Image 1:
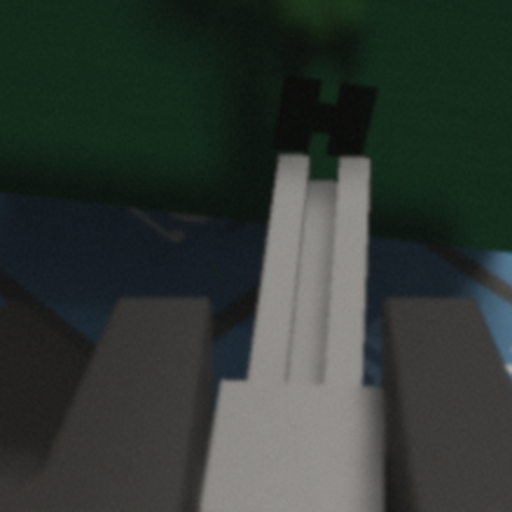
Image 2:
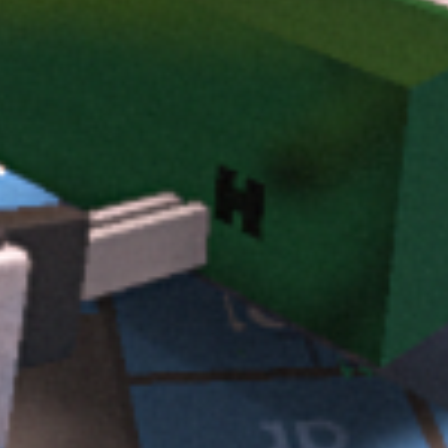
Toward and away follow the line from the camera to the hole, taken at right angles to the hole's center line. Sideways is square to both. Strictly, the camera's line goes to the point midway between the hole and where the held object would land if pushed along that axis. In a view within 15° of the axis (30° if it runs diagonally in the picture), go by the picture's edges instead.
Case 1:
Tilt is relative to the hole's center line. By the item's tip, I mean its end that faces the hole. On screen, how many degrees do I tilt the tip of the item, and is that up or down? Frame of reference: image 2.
8°, up
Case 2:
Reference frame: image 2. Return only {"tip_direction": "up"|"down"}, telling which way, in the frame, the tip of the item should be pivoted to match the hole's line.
{"tip_direction": "up"}
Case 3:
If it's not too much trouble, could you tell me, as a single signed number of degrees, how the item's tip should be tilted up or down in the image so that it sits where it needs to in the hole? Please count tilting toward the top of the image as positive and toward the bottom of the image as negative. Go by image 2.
+8°
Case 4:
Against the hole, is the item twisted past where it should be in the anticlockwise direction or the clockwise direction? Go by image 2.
anticlockwise
